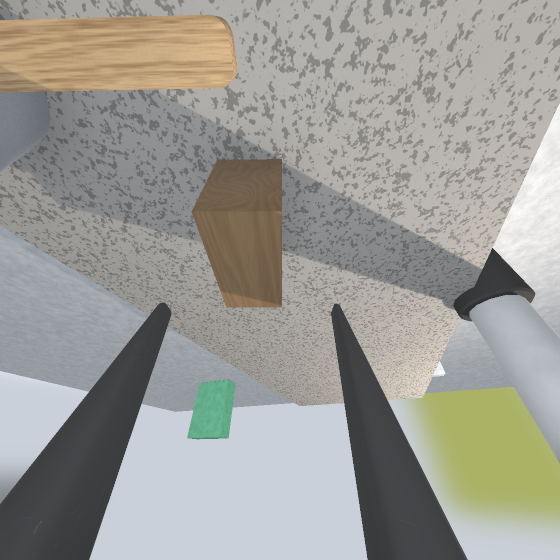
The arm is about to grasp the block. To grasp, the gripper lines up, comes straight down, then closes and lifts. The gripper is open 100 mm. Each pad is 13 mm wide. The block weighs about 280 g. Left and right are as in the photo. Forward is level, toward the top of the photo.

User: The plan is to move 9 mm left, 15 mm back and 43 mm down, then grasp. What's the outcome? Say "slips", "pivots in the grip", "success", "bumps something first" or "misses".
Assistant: misses

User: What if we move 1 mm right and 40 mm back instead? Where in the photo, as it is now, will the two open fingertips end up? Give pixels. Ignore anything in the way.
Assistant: (191, 336) and (324, 337)

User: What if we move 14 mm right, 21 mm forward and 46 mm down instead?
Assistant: (200, 232) and (348, 232)

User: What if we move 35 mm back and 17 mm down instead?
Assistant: (193, 313) and (321, 314)

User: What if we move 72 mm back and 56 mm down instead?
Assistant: (214, 299) and (311, 300)

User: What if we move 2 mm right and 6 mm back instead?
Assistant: (175, 312) and (333, 313)

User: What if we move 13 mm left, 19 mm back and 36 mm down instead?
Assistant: (176, 282) and (304, 283)

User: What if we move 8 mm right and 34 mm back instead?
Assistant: (197, 332) and (334, 333)

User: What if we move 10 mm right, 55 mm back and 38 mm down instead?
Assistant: (217, 305) and (326, 306)
